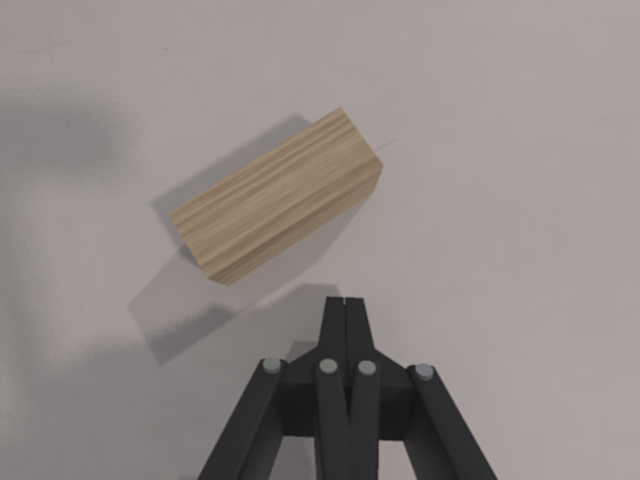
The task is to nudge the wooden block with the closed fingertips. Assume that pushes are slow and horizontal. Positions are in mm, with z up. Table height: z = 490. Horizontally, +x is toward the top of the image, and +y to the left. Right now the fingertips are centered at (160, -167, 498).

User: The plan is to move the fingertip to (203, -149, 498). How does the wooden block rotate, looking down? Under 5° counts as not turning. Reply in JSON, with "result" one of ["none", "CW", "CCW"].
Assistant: {"result": "CCW"}
